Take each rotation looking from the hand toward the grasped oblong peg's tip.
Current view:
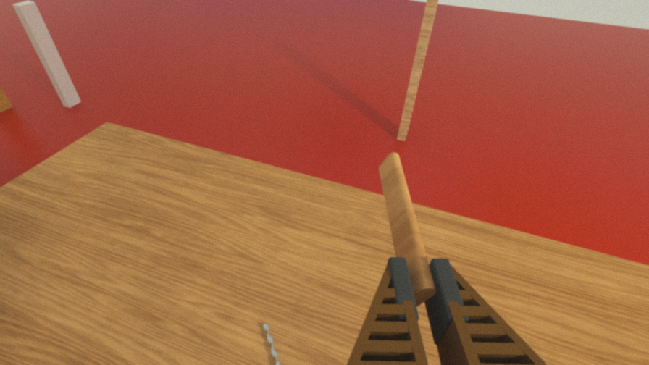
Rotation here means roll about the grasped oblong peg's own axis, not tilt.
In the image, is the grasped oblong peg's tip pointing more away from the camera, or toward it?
away
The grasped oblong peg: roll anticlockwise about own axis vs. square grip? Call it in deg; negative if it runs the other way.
-24
